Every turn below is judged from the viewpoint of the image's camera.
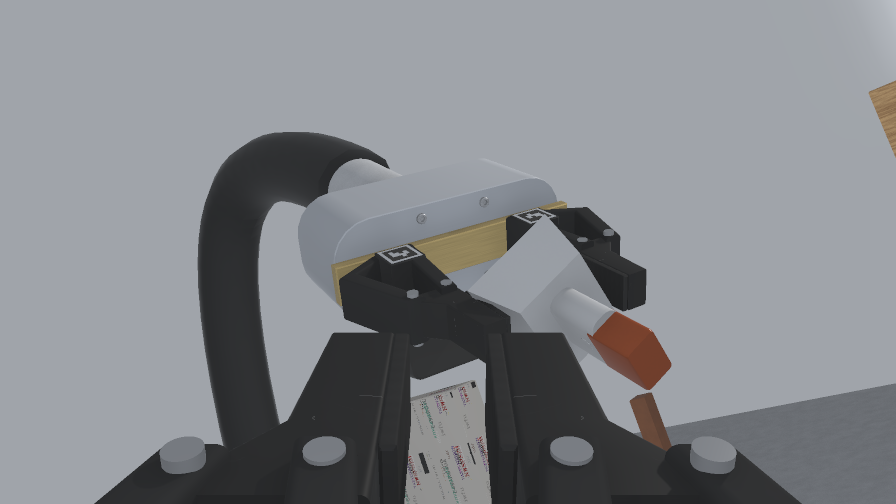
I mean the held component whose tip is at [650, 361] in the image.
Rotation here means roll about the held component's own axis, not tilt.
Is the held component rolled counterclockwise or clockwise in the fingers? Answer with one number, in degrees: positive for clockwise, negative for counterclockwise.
-31

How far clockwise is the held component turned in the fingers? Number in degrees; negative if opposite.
-31
